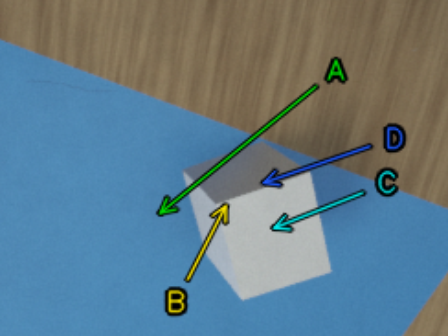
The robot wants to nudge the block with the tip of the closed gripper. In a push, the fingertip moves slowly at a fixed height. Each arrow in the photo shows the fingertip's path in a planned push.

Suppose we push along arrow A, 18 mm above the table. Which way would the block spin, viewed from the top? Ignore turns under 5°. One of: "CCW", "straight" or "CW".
CCW
